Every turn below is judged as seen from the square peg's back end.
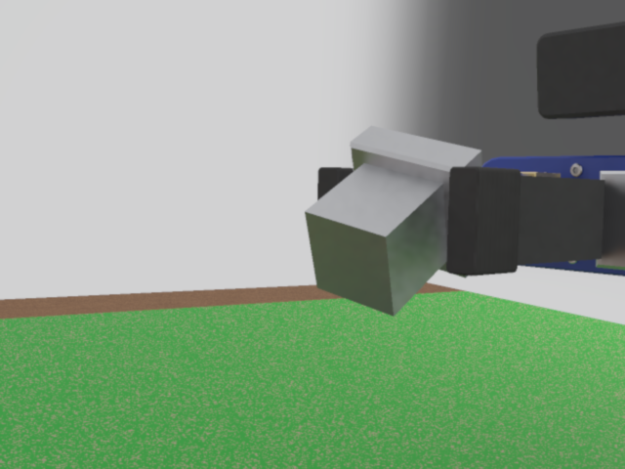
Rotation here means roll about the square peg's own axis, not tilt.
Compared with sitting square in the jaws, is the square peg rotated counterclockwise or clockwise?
counterclockwise
